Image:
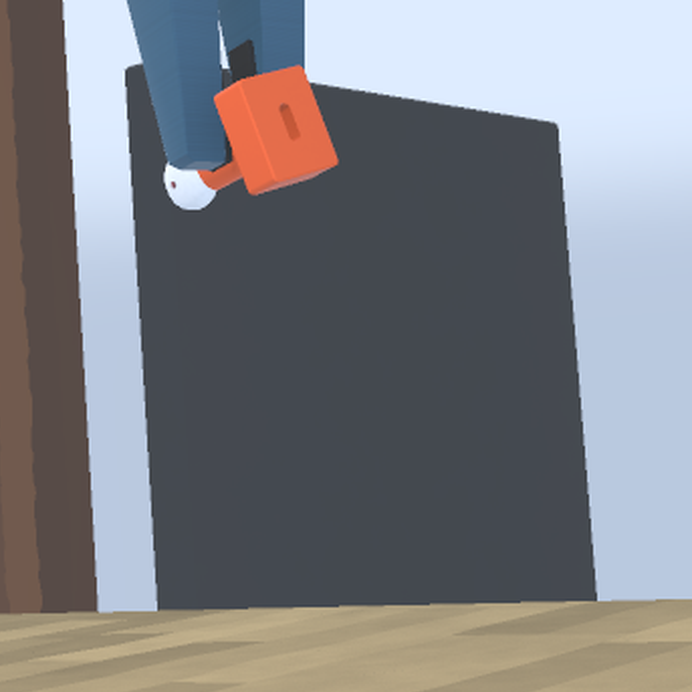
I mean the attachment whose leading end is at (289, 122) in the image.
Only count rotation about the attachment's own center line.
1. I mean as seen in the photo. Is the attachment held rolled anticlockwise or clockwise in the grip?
anticlockwise
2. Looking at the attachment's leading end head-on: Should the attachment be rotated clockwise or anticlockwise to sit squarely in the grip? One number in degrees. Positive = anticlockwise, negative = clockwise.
-15
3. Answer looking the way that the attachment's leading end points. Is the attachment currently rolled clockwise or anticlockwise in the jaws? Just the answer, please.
clockwise
